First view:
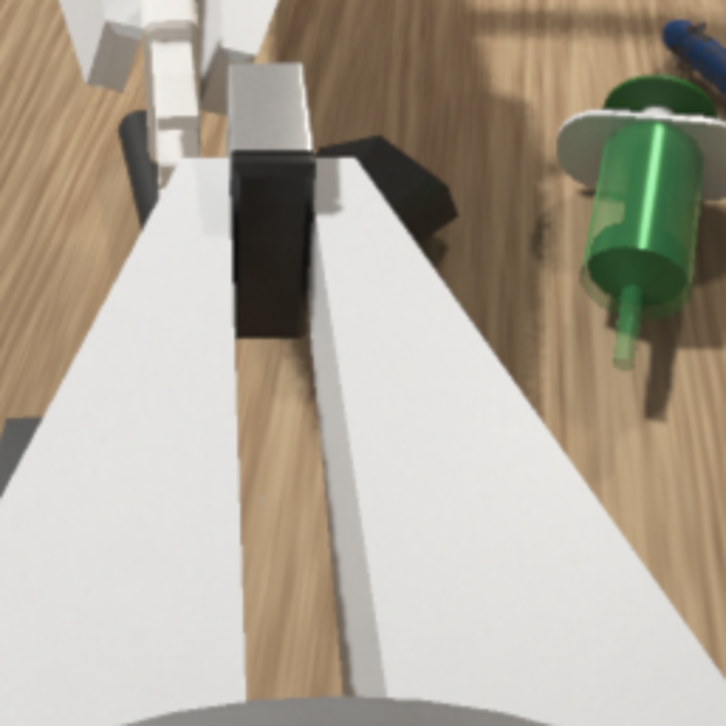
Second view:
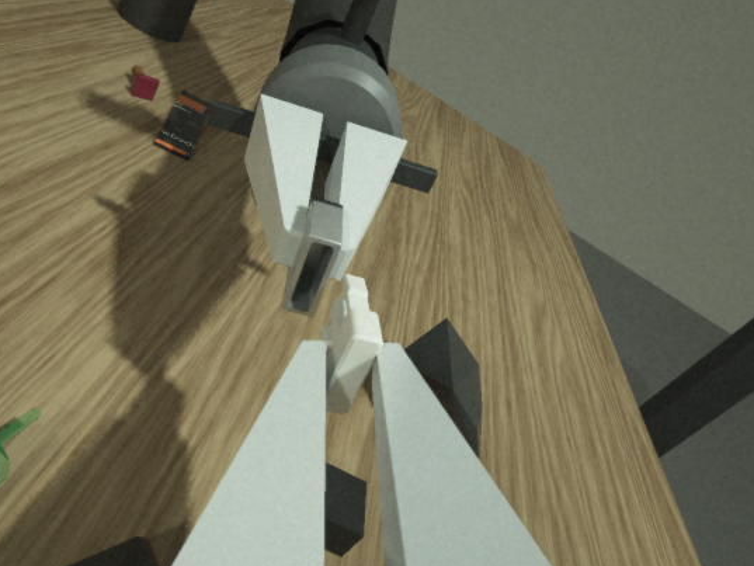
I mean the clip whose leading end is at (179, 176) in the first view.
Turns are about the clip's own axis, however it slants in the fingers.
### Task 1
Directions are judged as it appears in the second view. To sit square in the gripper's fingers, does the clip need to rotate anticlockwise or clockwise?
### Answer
anticlockwise
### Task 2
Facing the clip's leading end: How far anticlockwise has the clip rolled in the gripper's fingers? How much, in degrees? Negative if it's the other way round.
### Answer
+17
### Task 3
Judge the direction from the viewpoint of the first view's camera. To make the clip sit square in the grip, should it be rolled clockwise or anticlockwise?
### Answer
clockwise
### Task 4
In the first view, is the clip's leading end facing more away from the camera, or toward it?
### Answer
toward
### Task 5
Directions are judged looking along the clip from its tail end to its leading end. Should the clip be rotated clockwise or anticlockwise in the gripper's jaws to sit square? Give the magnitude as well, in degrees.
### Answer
17° anticlockwise
